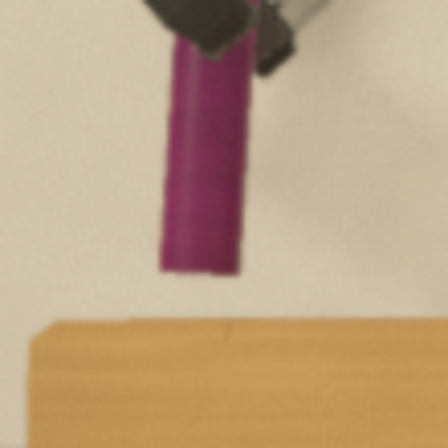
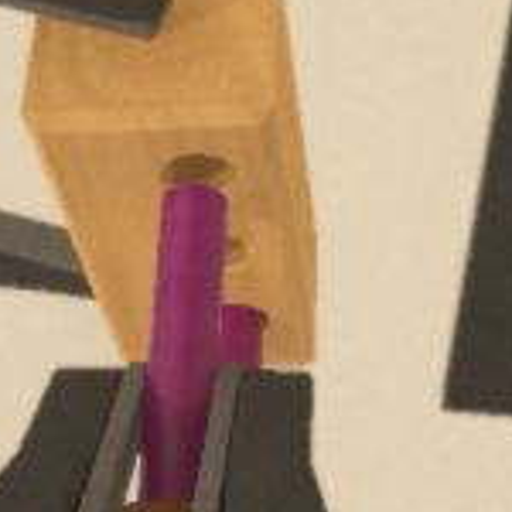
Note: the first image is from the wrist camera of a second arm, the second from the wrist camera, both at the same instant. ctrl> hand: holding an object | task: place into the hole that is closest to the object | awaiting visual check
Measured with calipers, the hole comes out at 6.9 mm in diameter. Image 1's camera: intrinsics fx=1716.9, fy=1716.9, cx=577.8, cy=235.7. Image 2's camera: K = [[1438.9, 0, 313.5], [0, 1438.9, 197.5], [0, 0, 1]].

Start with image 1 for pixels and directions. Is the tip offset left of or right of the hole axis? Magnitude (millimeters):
1 mm left
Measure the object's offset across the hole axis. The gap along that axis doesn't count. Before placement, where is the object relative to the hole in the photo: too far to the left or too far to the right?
It's too far to the left.
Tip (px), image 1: (199, 275)
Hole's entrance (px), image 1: (212, 319)
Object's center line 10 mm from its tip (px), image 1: (207, 148)
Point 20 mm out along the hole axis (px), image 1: (214, 66)
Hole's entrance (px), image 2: (200, 176)
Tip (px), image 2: (194, 200)
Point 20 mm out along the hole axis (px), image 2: (187, 359)
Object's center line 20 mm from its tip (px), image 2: (181, 394)
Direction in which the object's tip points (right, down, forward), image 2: [0.02, -0.86, 0.50]
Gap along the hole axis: 3 mm
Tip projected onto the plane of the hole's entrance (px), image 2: (197, 170)
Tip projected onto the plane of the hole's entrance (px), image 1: (199, 319)
